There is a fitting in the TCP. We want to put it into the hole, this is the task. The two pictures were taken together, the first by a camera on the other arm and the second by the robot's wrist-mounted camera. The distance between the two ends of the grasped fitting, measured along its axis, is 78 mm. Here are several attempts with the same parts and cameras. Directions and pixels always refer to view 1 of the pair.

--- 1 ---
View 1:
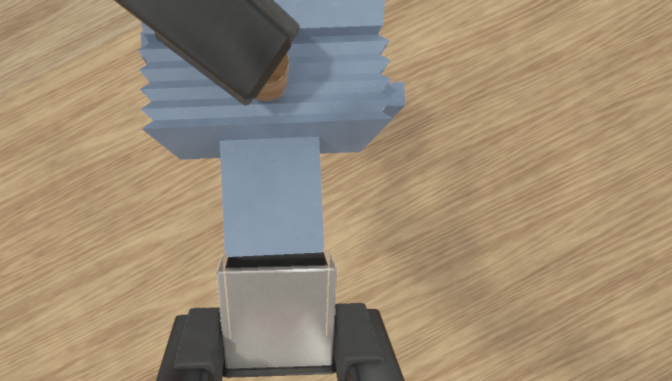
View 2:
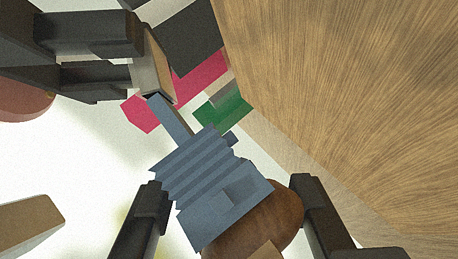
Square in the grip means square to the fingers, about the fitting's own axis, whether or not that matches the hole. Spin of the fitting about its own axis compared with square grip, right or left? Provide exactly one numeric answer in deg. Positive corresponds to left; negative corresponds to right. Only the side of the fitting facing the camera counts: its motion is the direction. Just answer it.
-1
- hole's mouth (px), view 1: [276, 259]
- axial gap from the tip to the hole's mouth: 2 mm

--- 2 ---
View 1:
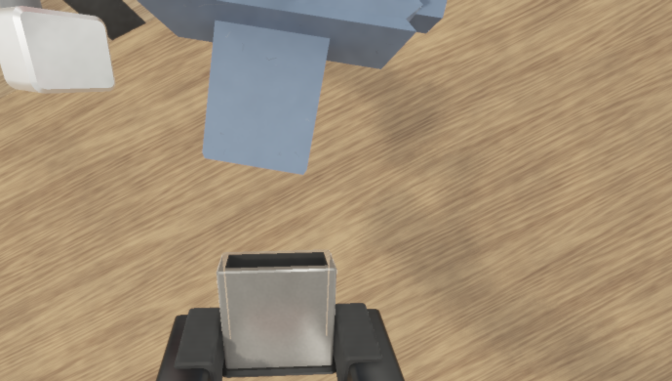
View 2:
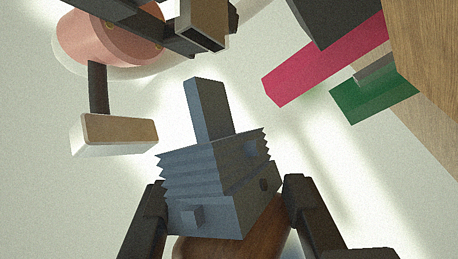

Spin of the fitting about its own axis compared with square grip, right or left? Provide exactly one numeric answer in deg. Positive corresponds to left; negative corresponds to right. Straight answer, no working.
-30
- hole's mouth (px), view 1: [276, 259]
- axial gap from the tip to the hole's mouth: 22 mm

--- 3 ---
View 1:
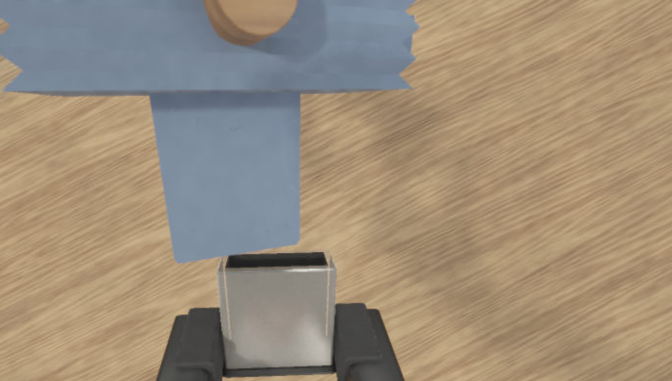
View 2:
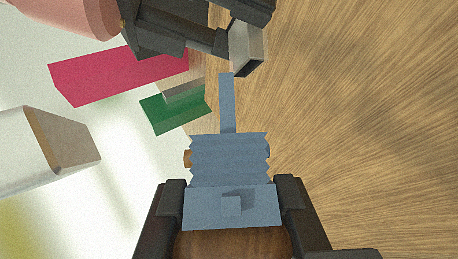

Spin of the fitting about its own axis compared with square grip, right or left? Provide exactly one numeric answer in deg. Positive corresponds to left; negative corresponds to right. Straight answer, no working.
0
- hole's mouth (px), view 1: [276, 259]
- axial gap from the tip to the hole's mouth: 10 mm

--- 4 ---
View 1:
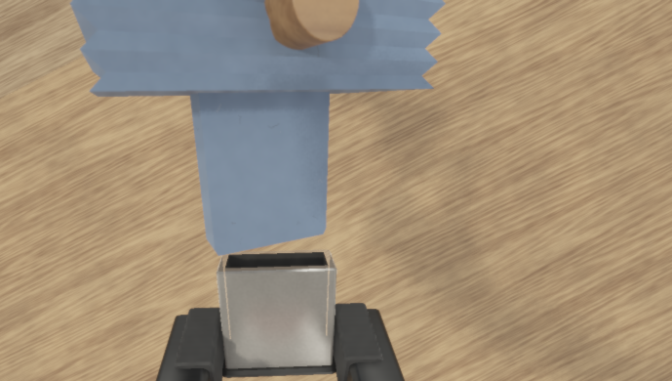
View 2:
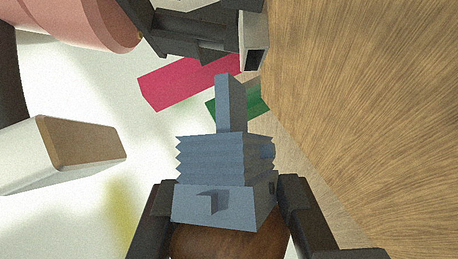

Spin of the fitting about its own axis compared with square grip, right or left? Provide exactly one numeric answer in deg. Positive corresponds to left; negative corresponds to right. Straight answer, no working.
-24
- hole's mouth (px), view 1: [276, 259]
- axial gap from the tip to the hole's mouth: 10 mm

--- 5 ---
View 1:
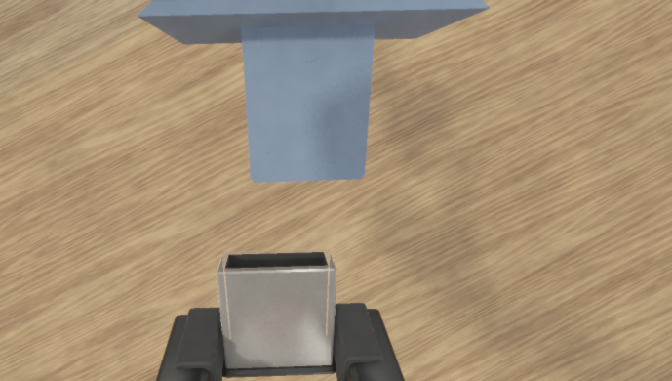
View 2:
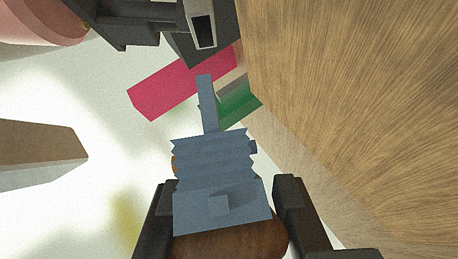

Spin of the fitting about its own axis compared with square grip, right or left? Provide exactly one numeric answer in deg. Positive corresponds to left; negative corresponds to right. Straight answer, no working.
0
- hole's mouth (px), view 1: [276, 259]
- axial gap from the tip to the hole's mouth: 21 mm
